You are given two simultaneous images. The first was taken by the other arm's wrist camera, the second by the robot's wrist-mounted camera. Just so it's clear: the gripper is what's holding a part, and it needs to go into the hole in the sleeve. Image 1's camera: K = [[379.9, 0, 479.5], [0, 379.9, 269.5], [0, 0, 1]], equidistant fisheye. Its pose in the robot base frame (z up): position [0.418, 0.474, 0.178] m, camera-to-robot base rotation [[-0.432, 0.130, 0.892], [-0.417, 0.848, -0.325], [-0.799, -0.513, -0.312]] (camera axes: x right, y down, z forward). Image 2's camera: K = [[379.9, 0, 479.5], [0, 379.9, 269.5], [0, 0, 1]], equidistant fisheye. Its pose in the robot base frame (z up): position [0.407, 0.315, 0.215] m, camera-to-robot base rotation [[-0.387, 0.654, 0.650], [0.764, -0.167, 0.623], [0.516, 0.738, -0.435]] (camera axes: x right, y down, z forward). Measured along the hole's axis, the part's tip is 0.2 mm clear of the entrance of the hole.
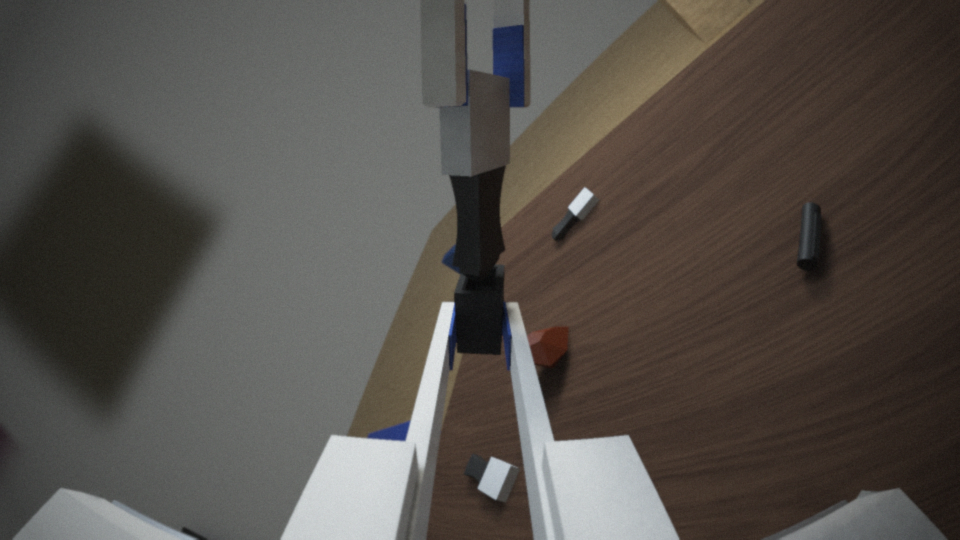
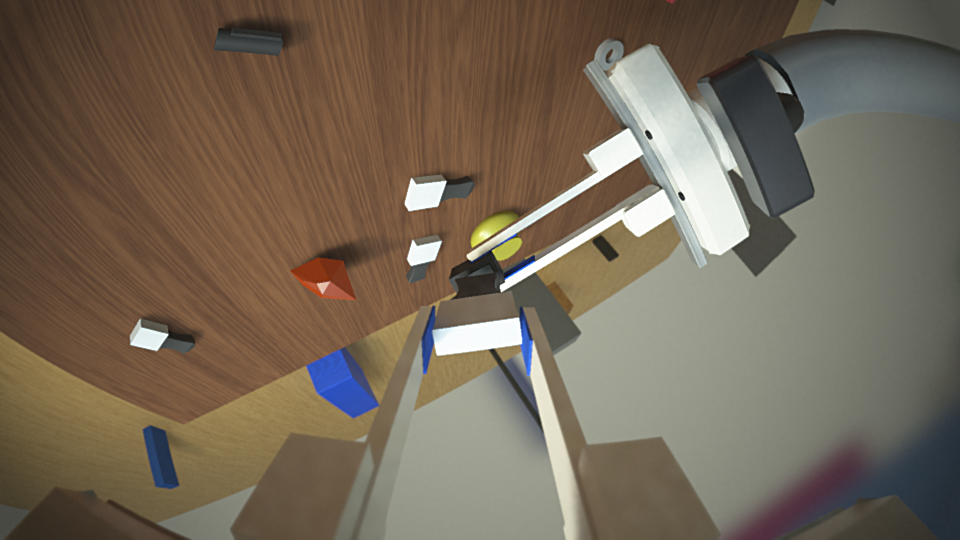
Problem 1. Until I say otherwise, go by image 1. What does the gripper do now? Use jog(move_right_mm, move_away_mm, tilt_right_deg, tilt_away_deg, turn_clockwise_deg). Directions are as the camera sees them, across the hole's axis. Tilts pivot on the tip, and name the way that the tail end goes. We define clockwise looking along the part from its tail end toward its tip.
jog(0.3, 0.1, 0, 0, -20)

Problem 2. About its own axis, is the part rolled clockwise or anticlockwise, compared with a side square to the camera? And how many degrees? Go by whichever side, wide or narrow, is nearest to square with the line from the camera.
clockwise, 26°

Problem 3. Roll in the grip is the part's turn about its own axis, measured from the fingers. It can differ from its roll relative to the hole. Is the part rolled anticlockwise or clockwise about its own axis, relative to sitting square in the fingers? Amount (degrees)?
anticlockwise, 9°
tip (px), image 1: [480, 277]
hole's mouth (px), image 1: [481, 277]
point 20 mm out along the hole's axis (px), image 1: [480, 222]
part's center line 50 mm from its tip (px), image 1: [478, 130]
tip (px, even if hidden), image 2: [477, 281]
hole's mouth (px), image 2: [477, 281]
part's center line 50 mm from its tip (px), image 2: [477, 318]
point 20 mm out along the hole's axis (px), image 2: [477, 293]
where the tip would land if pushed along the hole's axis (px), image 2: [477, 281]
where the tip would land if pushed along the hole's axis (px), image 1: [480, 277]
